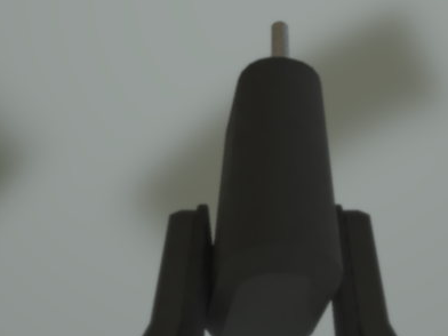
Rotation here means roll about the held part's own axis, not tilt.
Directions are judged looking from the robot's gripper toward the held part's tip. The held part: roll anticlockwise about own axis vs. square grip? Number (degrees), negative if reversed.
-12
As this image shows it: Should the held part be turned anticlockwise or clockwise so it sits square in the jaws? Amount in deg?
12° anticlockwise
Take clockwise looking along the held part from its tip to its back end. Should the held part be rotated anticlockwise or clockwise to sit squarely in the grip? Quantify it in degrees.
12° clockwise
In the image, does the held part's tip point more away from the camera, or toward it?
away
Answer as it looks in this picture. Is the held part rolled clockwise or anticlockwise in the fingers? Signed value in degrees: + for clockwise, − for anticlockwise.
12
